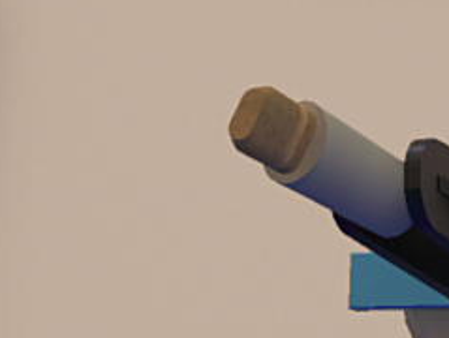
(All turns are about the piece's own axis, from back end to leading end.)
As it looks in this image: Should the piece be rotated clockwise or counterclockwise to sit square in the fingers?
Counterclockwise
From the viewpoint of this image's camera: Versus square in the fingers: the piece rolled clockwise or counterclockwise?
Clockwise
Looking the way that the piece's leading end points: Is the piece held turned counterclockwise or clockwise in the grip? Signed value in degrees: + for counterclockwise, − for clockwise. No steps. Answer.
24
